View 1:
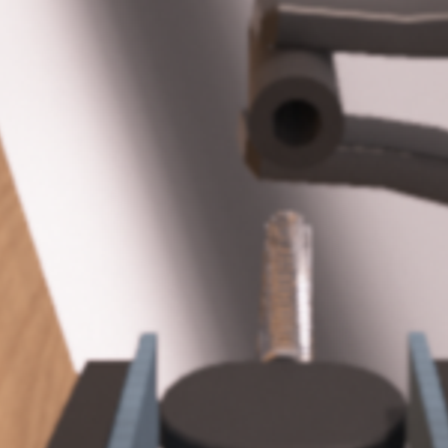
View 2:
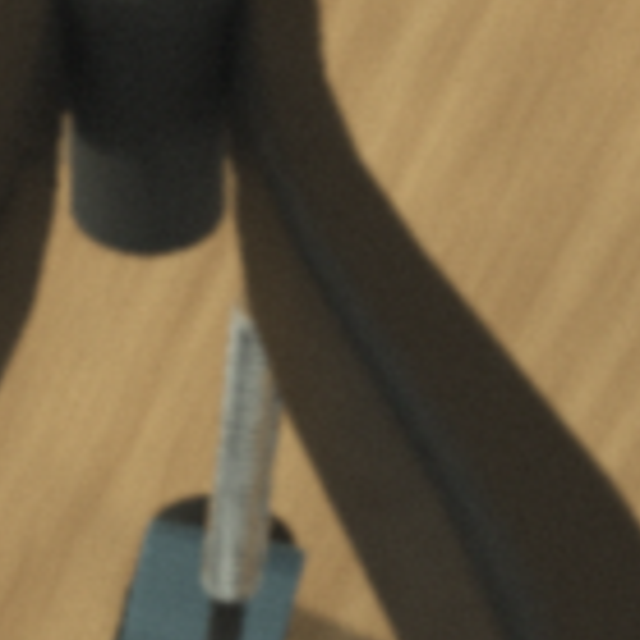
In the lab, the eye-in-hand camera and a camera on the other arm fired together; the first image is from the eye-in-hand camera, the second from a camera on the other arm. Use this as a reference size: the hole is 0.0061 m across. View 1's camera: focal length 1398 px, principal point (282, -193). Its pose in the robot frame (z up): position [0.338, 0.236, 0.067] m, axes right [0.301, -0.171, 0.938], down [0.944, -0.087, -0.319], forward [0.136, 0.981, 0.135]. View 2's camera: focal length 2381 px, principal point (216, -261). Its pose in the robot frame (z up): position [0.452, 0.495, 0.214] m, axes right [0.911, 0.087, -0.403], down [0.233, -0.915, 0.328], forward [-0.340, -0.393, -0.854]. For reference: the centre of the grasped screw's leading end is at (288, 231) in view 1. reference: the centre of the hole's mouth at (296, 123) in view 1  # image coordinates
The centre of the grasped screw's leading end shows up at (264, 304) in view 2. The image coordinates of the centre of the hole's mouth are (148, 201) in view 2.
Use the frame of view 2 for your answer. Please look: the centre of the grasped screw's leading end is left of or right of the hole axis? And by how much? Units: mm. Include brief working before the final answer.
Leading end at (264, 304), hole at (148, 201)
Gap along the axis ≈ 10.4 mm
Pushed straight in, it lands at (269, 202)
Its miss has a component of 120.9 px right
Scale that way ≈ 13.68 px/mm
Offset = 120.9 / 13.68 = 8.8 mm
Final answer: right, 8.8 mm

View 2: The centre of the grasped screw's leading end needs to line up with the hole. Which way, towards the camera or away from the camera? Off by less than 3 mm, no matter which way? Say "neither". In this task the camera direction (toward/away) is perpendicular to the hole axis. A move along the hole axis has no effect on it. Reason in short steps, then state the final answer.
View 2: leading end at (264, 304), hole at (148, 201)
View 1: leading end at (288, 231), hole at (296, 123)
Let g be the gap along the axis, d the offset away from view 2's camera, and s the offset to the right in view 2
s ≈ 8.8 mm
In view 2 it looks 7.7 mm out along the axis: 0.74 g - 0.68 d + 0.02 s = 7.7
In view 1 it looks -1.9 mm across the axis (right is positive): -0.98 d - 0.18 s = -1.9
Solving: g = 10.5 mm, d = 0.3 mm
Final answer: neither

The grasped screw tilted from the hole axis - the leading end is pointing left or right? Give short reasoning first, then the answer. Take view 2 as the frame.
Leading end at (264, 304)
30 mm back along its center line: (234, 555)
If it were straight, that would be at (252, 568)
The difference has a component of 17.8 px left
At about 12.16 px/mm, that's 17.8 / 12.16 = 1.5 mm
Its tail end leans asin(1.5 / 30) = 3° that way, so its leading end points right
Final answer: right

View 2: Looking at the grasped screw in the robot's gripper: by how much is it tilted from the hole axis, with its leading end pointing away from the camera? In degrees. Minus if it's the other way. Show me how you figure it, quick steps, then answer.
Leading end at (264, 304)
30 mm back along its center line: (234, 555)
If it were straight, that would be at (252, 568)
The difference has a component of 12.6 px away from the camera
At about 9.89 px/mm, that's 12.6 / 9.89 = 1.3 mm
Its tail end leans asin(1.3 / 30) = 2° that way, so its leading end points towards the camera
Final answer: -2
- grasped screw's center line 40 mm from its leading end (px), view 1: (282, 417)
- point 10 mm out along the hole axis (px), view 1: (299, 155)
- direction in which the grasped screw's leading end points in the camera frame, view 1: [0.02, -0.08, 1.00]
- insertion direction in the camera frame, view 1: [-0.02, -0.14, 0.99]
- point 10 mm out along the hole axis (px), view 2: (147, 300)
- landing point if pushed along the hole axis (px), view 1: (286, 193)
